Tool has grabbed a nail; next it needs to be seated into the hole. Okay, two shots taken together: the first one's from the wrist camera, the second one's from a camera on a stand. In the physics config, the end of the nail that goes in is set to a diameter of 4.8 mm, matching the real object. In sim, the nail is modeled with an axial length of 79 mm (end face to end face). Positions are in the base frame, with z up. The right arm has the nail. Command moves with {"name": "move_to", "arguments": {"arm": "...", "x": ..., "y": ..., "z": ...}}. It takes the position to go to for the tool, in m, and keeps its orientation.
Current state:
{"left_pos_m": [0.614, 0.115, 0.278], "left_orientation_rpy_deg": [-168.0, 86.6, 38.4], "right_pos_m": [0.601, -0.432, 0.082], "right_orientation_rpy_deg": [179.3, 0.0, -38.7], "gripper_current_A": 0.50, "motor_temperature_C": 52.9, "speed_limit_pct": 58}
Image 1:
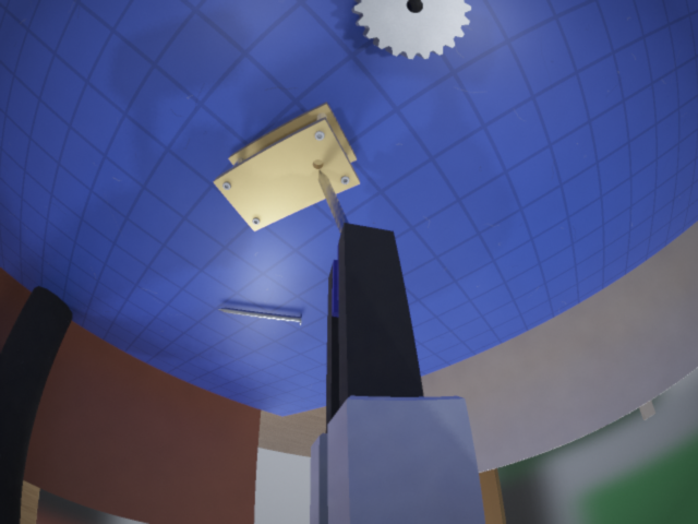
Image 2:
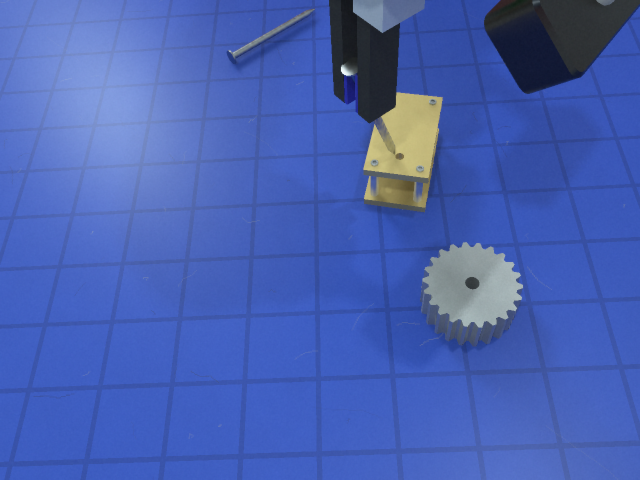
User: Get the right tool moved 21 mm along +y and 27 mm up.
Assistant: {"name": "move_to", "arguments": {"arm": "right", "x": 0.601, "y": -0.411, "z": 0.109}}
